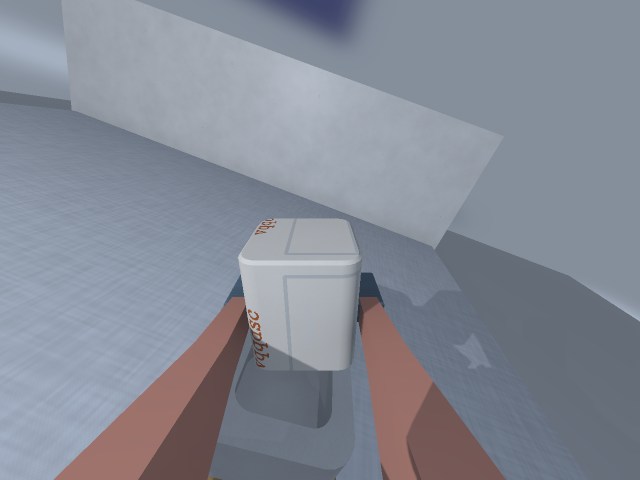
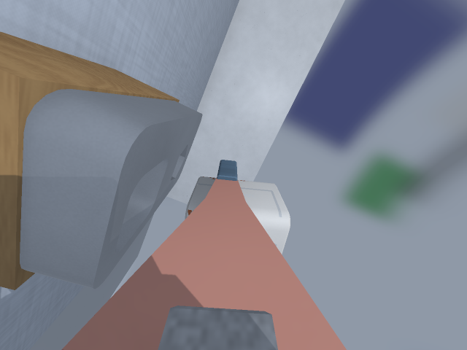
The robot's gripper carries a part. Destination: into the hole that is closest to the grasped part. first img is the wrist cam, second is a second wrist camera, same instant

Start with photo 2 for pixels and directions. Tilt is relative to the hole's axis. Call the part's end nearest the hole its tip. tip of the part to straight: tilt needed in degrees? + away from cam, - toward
-12°

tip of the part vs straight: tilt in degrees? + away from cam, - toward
+12°

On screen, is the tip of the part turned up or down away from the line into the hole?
down

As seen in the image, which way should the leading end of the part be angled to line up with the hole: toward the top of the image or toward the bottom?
top
